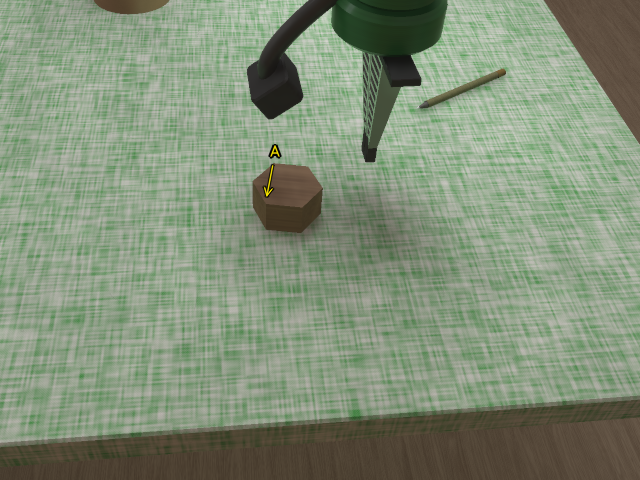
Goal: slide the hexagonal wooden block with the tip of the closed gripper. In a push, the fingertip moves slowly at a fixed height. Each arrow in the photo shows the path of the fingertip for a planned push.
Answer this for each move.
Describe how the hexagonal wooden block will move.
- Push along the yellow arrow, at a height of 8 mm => It slides, and turns counterclockwise by about 30° (seen from above).
